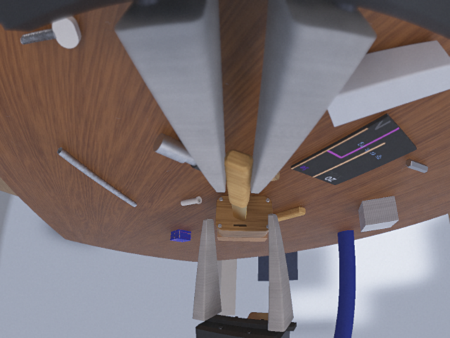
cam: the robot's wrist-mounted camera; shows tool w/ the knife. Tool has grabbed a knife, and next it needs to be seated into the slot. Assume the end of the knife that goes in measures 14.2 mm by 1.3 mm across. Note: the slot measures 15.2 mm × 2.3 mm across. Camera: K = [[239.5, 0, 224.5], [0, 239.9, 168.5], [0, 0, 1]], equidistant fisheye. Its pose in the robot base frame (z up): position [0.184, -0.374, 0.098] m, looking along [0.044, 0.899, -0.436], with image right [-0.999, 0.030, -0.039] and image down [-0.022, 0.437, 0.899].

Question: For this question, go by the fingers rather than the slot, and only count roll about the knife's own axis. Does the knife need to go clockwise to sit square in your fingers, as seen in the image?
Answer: No
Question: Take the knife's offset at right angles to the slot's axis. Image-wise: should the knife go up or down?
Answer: Down
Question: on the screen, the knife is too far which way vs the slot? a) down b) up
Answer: b
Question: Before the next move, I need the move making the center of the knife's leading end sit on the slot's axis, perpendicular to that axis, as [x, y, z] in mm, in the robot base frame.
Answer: [-1.2, 0.0, 3.4]
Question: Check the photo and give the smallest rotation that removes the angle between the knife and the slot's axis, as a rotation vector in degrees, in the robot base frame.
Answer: [1, 0, -2]
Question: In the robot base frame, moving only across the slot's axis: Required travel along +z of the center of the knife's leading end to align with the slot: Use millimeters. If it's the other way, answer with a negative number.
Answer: 3
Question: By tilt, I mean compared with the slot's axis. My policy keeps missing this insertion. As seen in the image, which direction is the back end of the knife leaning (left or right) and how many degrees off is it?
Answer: Left, 2 degrees
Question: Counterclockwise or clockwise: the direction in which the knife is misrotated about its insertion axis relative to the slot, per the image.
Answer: clockwise
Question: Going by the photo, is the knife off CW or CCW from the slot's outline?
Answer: It's off 21° CW.
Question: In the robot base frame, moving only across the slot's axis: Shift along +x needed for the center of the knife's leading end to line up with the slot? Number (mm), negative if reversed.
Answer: -1
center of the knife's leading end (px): (239, 219)
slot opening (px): (240, 225)
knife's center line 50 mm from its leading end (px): (239, 207)
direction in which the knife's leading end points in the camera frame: [0.06, 0.42, 0.91]
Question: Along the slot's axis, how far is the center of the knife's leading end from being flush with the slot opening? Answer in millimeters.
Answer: Unclear when looking along the axis: probably 5 to 34 mm. A look from the side would help.
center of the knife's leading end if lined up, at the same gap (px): (240, 222)
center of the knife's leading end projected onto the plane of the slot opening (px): (239, 222)
